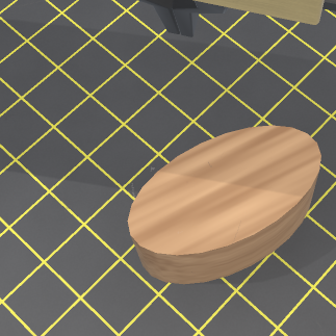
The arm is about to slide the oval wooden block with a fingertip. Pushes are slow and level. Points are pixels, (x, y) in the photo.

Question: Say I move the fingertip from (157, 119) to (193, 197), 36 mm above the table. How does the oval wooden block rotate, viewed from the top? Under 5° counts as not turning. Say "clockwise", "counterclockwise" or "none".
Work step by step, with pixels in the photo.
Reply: In the photo, it goes mostly down.
The center of mass is at (227, 206). Projected to the push's height, it's at (226, 192).
The push's line passes left of the center of mass.
Pushing down, left of the center of mass, turns it counterclockwise.
Answer: counterclockwise
